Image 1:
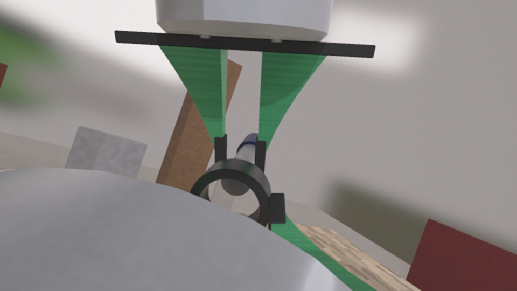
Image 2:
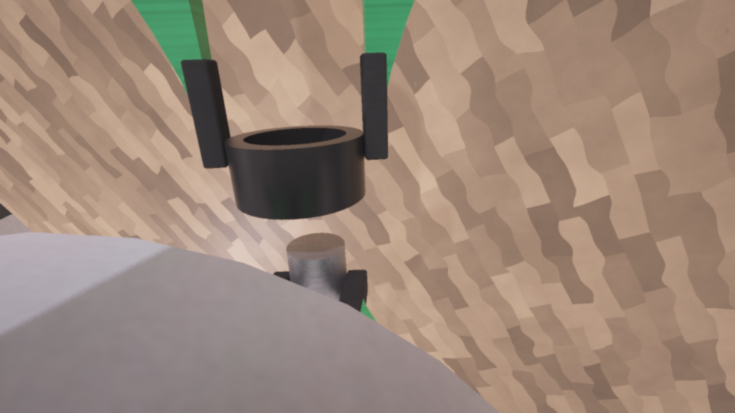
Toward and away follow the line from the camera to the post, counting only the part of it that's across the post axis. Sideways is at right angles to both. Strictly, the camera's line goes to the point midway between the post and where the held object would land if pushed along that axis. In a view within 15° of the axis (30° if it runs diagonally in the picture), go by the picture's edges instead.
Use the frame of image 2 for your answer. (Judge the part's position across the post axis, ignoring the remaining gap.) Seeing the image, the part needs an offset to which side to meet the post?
The right

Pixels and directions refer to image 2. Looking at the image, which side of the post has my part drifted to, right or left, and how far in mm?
Left, 2.3 mm
